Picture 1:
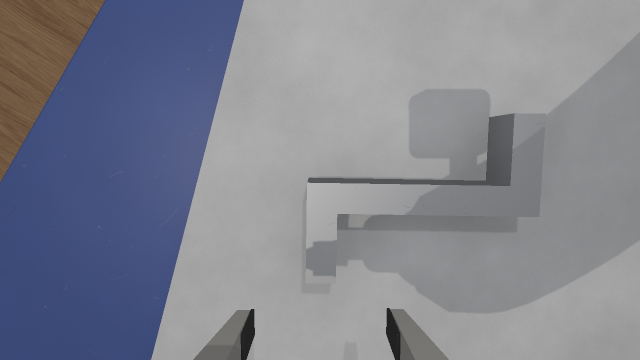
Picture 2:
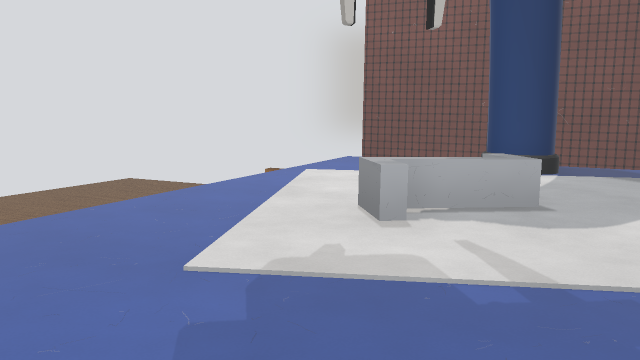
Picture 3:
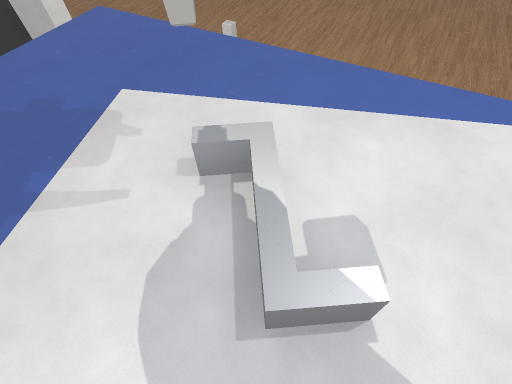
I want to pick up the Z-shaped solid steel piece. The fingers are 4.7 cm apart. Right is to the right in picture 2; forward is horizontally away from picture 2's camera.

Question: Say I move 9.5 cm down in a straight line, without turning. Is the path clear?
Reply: Yes
